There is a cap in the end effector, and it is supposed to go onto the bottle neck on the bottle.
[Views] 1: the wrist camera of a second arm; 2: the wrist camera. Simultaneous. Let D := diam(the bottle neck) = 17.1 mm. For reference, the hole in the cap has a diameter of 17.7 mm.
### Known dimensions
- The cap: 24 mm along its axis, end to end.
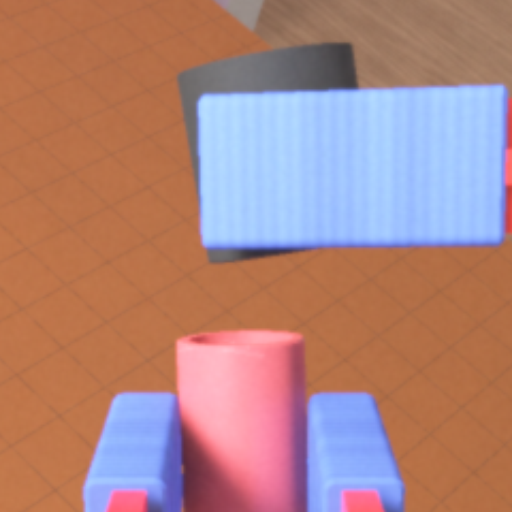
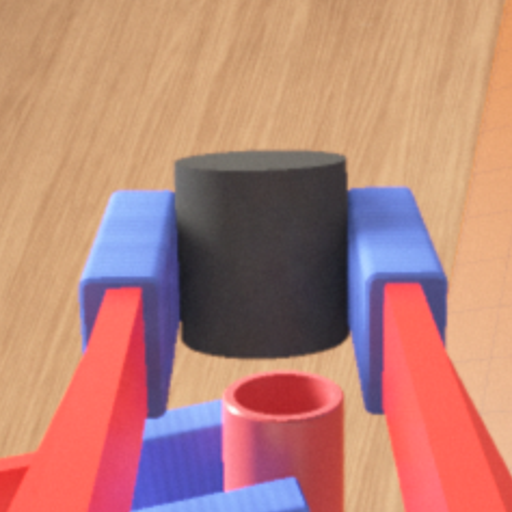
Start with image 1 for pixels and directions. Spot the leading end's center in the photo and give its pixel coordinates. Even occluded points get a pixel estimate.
(293, 248)

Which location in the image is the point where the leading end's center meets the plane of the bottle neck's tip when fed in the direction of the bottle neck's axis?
(296, 339)

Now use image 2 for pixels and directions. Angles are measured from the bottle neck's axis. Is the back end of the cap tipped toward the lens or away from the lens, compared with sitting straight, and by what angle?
Away from the lens, 8°

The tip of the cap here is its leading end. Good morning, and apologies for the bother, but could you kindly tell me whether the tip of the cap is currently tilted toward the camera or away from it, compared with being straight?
Toward

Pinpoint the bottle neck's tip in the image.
(283, 394)

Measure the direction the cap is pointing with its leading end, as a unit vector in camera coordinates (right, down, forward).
[0.03, 0.98, 0.18]

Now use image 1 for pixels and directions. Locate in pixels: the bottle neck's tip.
(240, 338)

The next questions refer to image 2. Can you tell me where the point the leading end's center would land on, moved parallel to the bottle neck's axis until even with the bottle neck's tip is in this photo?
(266, 418)

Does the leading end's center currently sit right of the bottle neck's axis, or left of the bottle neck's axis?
Left

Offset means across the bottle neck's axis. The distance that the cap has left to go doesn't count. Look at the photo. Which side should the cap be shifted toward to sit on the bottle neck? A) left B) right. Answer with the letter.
B

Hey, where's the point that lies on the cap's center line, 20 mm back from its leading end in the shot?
(261, 186)

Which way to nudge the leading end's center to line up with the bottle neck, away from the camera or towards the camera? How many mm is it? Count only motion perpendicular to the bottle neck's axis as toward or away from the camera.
Away, 8 mm

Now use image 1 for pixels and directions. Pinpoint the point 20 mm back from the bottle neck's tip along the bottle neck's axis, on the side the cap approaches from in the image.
(235, 184)

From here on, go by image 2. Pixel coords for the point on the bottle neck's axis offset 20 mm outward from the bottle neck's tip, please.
(281, 258)

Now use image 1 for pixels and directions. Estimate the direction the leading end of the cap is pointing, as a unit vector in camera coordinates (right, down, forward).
[0.17, 0.97, 0.19]

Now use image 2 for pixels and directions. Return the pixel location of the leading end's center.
(265, 337)

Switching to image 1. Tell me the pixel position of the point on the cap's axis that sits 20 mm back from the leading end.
(268, 89)

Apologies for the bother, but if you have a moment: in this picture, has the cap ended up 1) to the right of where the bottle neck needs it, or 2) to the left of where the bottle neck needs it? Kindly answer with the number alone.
1

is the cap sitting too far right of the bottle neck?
yes

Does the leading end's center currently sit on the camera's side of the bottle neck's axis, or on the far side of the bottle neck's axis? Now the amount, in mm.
Camera's side, 4 mm

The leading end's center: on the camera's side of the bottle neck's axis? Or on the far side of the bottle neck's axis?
Camera's side
